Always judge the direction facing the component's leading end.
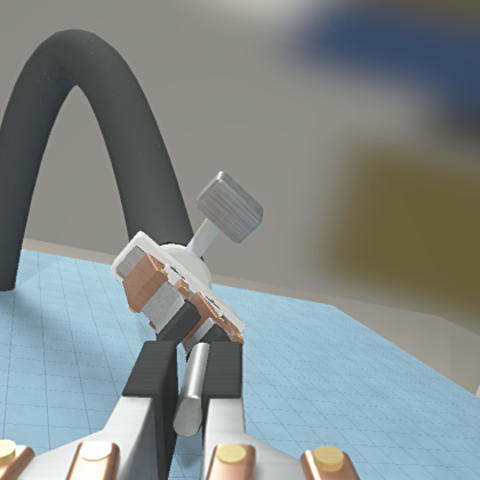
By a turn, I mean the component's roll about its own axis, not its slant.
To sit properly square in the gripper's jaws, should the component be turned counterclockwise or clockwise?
Clockwise
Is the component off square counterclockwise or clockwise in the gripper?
Counterclockwise
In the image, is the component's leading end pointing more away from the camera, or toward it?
Away
